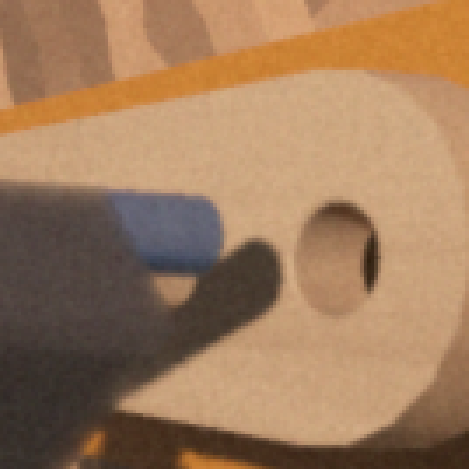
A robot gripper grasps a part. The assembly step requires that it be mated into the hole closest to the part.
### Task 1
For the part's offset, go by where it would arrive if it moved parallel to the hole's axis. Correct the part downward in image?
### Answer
Yes

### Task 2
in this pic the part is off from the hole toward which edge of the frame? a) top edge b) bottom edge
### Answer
a

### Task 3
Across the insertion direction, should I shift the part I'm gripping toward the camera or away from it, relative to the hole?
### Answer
I should shift it toward the camera.
